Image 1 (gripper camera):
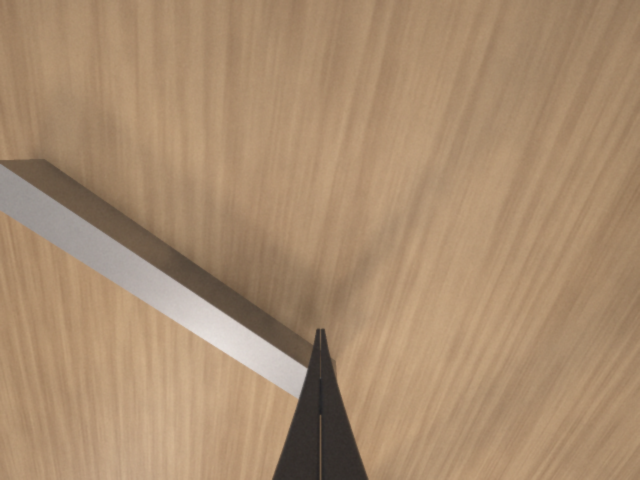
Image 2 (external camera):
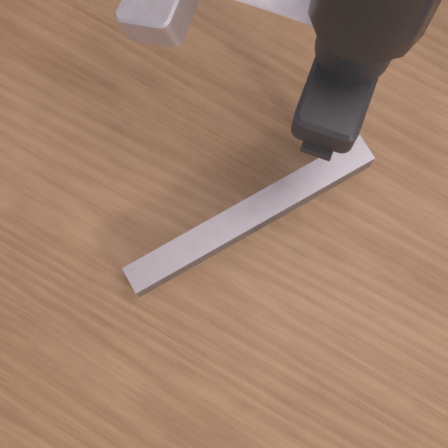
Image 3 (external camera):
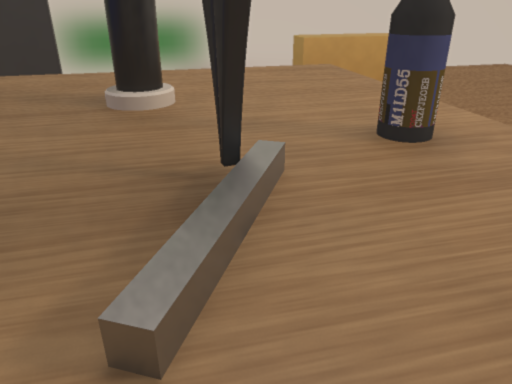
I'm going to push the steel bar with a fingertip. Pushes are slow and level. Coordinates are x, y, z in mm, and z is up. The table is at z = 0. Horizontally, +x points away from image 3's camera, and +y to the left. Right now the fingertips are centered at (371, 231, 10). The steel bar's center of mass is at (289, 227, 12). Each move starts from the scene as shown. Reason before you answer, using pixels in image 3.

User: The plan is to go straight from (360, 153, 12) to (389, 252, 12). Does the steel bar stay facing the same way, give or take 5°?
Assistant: Center of mass: (228, 214)
Path: (334, 167) to (204, 155)
Looking along the push, its line passes 89 mm right of the center of mass.
Pushing on the right turns it counterclockwise.
Answer: No.

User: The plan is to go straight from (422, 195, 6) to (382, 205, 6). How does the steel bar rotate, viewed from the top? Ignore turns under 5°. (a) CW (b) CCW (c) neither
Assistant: Center of mass: (228, 214)
Path: (274, 148) to (264, 165)
Looking along the push, its line passes 1 mm right of the center of mass.
That leaves almost no lever to turn it.
Answer: c

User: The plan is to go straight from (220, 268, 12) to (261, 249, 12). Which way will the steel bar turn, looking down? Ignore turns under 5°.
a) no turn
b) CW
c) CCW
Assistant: Center of mass: (228, 214)
Path: (120, 291) to (183, 239)
Looking along the push, its line passes 7 mm left of the center of mass.
The fingertip meets that side 80° from head-on, so it slides along it, and the force ends up near the center of mass.
Answer: a

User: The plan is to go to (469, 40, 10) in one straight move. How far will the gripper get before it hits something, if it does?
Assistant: Path of the gripper's tip: (230, 164) to (430, 127)
Height above the table: 10 mm to 10 mm
After 10 mm, a finger hits the steel bar at (252, 146).
Answer: About 10 mm

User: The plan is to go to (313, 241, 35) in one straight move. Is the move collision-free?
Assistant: Path of the gripper's tip: (230, 164) to (206, 162)
Height above the table: 10 mm to 35 mm
Nothing is in the way.
Answer: Yes
